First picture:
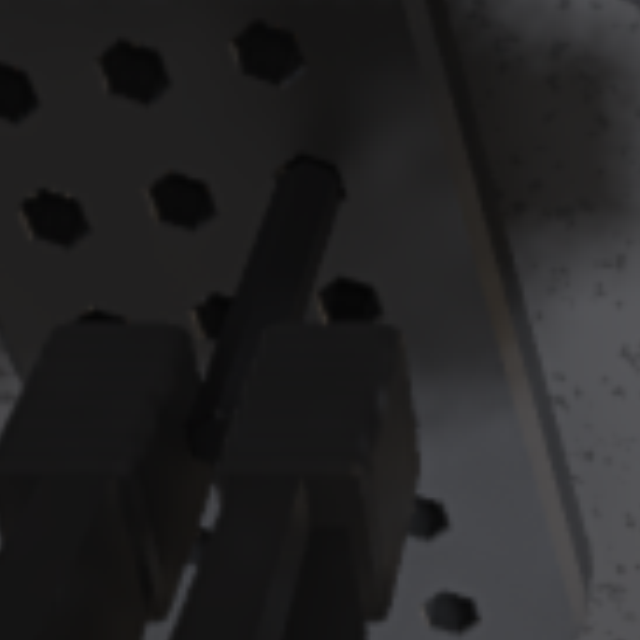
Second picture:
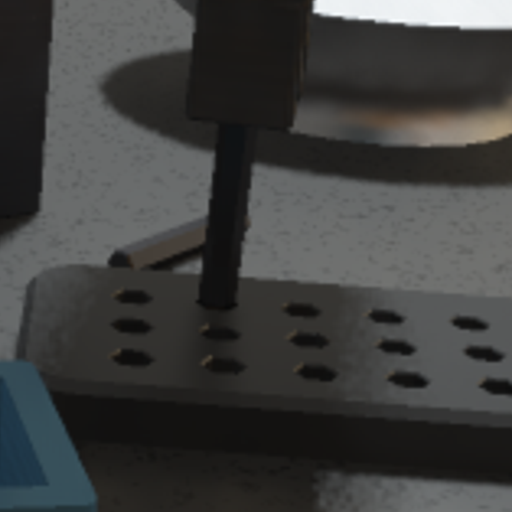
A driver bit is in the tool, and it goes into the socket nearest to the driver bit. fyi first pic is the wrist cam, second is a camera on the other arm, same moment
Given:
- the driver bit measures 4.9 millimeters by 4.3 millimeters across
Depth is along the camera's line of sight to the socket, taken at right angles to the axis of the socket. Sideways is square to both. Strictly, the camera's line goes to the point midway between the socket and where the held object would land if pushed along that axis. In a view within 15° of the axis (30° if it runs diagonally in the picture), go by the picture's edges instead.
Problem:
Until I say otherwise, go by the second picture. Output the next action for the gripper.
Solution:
Roll the driver bit 9° counterclockwise, as seen from its rear end. Then push it straight in.

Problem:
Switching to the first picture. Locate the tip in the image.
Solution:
x=310, y=186

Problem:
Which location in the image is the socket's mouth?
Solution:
x=310, y=185

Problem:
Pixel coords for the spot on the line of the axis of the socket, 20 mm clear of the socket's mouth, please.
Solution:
x=254, y=337

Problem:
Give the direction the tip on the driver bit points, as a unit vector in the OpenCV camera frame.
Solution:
[0.00, -0.60, 0.80]

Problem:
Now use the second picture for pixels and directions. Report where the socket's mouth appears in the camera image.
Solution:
x=216, y=303

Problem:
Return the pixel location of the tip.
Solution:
x=216, y=301

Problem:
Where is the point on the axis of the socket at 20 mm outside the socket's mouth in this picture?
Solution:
x=233, y=152

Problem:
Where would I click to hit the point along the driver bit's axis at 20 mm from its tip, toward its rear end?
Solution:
x=235, y=150

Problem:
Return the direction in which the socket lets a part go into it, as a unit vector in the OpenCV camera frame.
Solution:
[-0.07, 0.90, 0.42]

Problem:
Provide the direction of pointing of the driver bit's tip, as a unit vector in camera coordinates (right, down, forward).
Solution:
[-0.08, 0.90, 0.42]

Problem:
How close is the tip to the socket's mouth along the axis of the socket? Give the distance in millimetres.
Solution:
0.2 mm

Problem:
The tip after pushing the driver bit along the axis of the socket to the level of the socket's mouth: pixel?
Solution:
x=216, y=303

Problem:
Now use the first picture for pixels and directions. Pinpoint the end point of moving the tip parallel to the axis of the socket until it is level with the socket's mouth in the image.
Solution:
x=311, y=185

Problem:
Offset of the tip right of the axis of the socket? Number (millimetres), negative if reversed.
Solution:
0.1

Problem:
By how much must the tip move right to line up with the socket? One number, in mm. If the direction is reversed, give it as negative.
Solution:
-0.1
